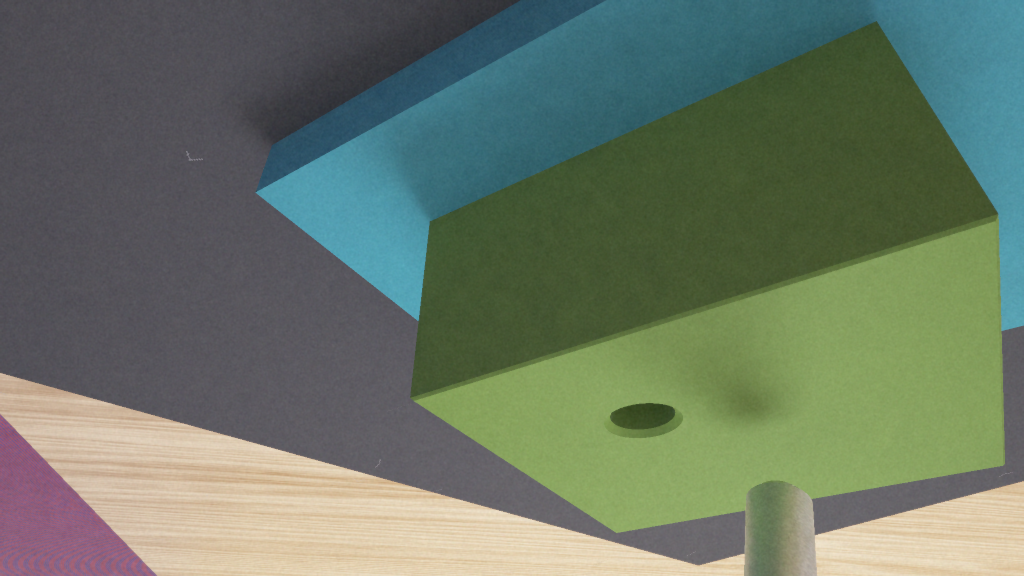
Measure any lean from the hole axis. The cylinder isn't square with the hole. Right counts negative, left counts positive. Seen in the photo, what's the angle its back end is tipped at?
12°
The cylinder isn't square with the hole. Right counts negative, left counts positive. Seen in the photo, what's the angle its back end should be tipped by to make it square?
-12°
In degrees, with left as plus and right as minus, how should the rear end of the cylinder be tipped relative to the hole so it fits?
-12°
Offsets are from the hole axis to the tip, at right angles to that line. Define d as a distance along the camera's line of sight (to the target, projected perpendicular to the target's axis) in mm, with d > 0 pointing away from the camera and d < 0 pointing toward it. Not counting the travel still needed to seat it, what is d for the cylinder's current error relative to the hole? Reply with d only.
12
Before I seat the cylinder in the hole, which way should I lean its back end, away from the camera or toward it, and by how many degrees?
Away from the camera, by 17 degrees.
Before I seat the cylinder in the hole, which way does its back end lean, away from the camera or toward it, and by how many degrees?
Toward the camera, by 17 degrees.
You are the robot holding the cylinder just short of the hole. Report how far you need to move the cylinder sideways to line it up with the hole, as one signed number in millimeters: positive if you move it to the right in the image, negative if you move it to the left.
-22 mm
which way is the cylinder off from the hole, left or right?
right
